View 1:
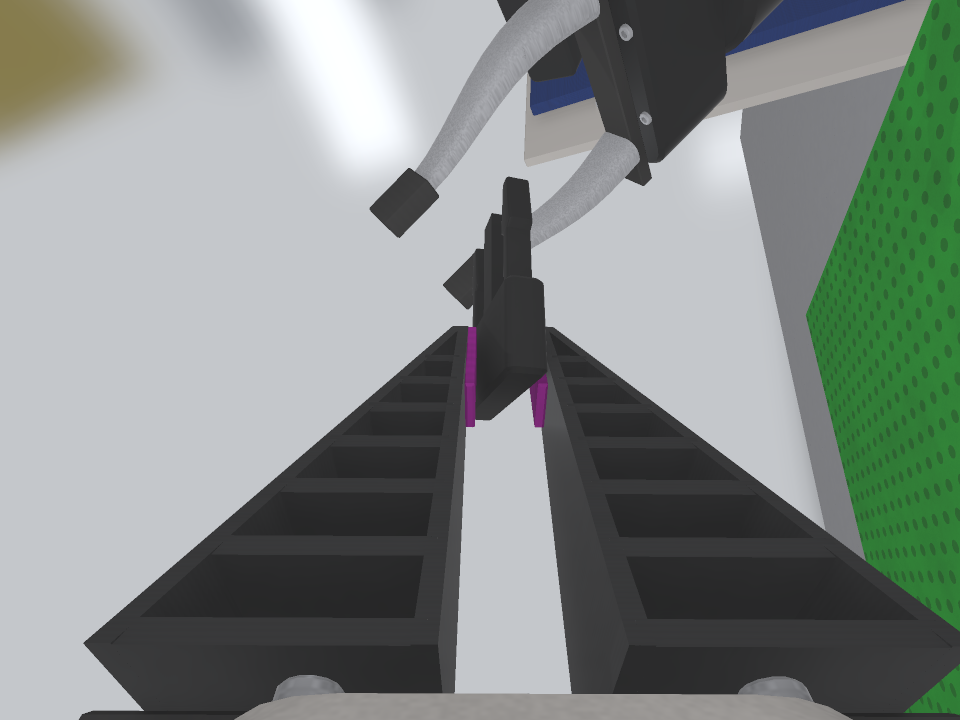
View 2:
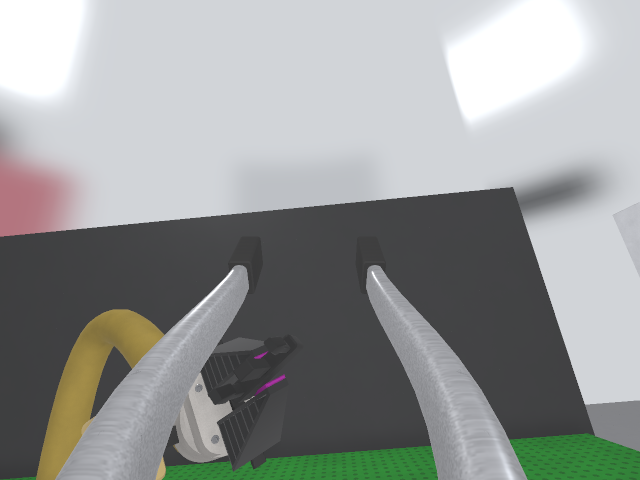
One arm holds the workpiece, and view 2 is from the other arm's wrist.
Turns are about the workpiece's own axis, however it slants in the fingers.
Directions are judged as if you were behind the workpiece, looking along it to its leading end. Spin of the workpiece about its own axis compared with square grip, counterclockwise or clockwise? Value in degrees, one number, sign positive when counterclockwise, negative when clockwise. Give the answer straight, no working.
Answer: -14
